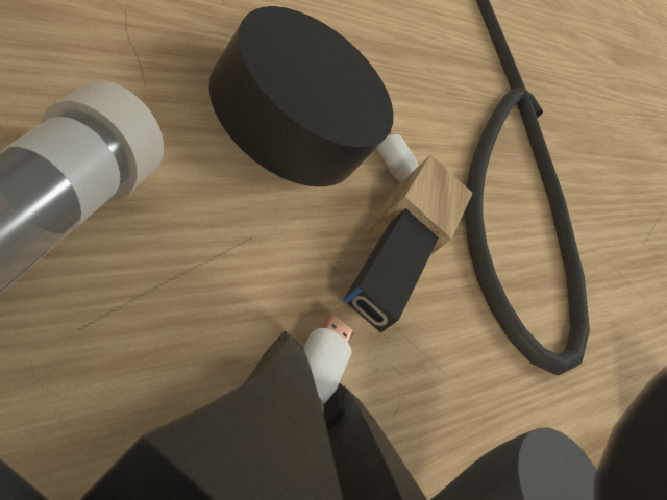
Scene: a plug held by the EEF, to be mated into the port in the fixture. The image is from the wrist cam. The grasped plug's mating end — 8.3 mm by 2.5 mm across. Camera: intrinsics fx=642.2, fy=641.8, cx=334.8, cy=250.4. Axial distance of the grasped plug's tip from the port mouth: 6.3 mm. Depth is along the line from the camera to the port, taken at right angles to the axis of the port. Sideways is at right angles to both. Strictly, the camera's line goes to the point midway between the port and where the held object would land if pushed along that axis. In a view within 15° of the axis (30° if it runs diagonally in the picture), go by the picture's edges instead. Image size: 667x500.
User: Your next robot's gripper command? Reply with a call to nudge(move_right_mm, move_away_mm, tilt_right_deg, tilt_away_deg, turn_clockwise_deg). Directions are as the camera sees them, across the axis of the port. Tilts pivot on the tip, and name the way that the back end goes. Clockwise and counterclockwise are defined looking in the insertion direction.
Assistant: nudge(4.9, -3.0, -4, -1, -1)
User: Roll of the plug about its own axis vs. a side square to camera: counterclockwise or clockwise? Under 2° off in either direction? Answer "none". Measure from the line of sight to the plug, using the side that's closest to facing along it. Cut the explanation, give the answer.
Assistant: clockwise
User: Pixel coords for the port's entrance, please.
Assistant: (370, 310)
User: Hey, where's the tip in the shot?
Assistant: (340, 323)
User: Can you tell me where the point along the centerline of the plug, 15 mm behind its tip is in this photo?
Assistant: (320, 366)
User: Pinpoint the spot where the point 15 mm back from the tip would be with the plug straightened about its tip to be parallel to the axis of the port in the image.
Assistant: (317, 363)
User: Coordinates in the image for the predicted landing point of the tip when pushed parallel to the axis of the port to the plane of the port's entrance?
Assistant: (349, 308)
